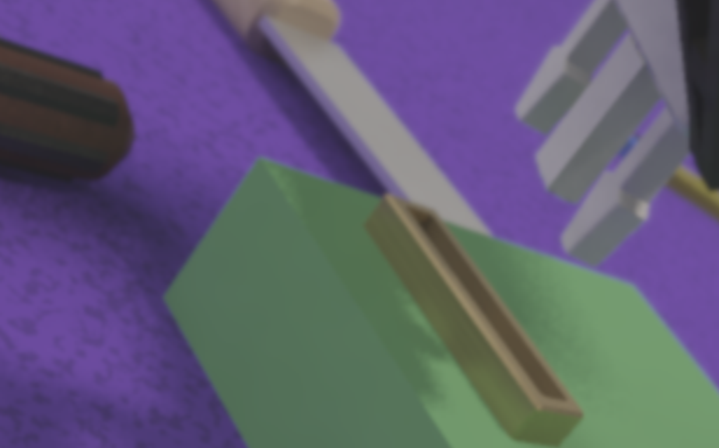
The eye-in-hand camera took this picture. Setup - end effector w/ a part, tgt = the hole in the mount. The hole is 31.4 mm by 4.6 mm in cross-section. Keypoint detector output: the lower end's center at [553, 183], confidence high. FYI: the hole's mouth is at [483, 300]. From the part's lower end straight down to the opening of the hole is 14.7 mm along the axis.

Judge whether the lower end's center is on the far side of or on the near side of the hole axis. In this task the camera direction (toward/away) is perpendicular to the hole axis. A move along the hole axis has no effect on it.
Far side
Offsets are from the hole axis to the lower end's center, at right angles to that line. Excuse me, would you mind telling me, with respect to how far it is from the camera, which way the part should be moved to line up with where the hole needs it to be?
Nearer the camera
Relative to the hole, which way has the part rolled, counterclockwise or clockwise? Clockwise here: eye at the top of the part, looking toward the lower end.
Clockwise
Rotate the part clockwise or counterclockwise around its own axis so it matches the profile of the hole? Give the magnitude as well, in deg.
20 degrees counterclockwise
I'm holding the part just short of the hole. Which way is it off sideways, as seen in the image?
Left.
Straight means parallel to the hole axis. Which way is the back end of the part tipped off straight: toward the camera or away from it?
The back end is tipped toward the camera.
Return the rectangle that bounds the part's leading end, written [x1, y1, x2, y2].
[514, 106, 597, 269]
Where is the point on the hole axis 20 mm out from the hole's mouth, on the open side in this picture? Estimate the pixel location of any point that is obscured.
[595, 159]
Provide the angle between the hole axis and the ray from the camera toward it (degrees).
70
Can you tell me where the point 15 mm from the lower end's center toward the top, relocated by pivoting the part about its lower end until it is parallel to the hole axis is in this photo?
[641, 71]
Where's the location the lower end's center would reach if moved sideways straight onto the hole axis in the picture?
[564, 198]
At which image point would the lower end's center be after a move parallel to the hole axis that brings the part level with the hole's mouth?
[473, 284]
